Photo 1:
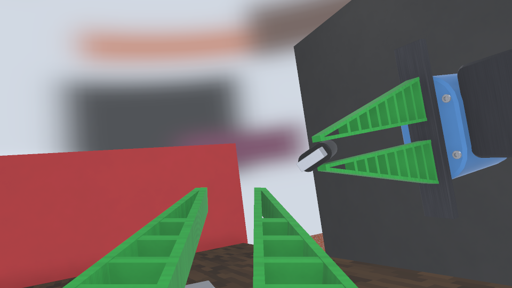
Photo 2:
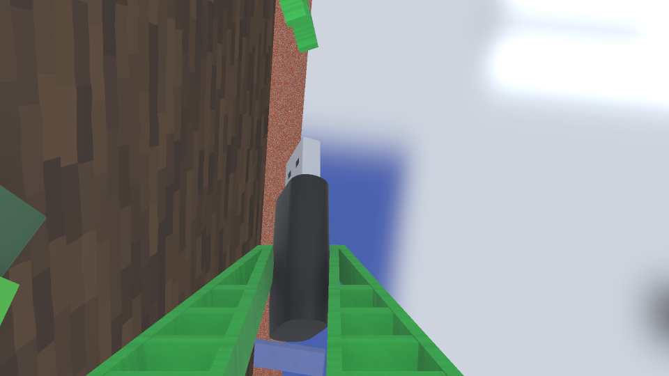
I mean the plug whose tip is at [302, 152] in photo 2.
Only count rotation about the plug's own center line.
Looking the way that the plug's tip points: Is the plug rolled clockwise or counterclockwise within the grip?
clockwise

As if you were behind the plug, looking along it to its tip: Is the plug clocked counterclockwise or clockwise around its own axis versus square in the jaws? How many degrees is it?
clockwise, 25 degrees

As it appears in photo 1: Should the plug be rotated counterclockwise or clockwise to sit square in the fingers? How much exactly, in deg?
clockwise, 25 degrees

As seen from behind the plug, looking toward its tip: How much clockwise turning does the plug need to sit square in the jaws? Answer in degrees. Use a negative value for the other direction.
-25
